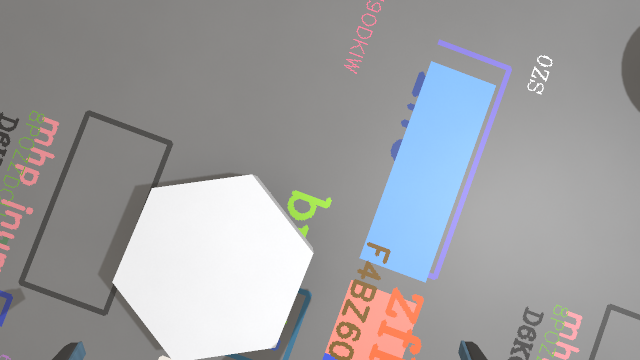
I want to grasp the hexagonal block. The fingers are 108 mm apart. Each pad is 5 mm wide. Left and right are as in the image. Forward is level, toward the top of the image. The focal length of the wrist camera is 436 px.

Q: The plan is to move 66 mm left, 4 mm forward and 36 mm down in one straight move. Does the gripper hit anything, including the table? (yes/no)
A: no

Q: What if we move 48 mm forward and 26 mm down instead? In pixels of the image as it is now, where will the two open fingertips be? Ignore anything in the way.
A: (125, 183) and (432, 184)
